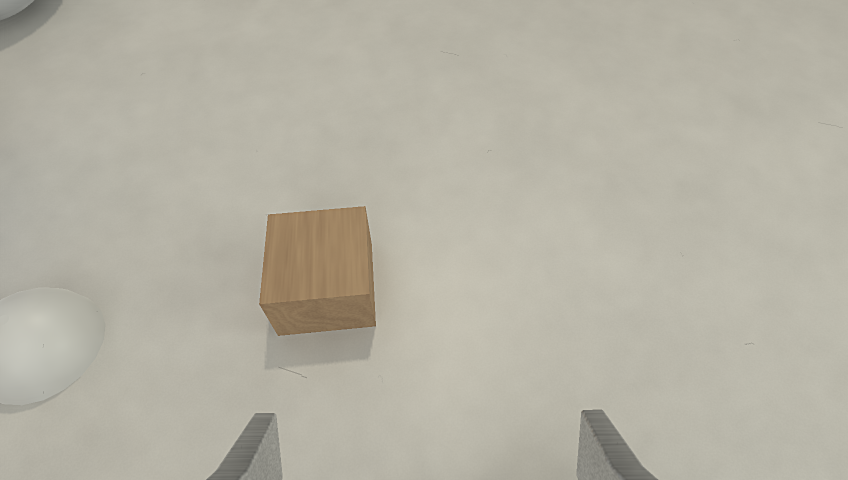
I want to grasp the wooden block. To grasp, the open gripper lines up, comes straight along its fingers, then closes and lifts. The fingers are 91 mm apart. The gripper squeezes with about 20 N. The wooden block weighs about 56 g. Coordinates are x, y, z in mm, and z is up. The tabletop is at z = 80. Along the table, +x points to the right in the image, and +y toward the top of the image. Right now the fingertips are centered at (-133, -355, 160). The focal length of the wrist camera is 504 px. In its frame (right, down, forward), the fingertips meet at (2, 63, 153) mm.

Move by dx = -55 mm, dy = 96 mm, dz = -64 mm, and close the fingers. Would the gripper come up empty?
No.

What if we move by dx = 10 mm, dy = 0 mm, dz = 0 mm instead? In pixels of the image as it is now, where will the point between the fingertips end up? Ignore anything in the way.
(460, 445)

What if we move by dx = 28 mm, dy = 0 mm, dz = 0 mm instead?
(521, 445)

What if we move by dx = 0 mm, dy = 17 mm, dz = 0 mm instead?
(428, 390)

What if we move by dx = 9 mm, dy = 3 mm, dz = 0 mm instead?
(458, 433)

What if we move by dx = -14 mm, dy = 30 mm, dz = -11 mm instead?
(389, 363)

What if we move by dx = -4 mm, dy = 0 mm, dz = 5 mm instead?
(416, 441)

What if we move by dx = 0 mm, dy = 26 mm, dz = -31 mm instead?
(428, 393)

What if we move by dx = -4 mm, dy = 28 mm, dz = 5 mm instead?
(416, 350)
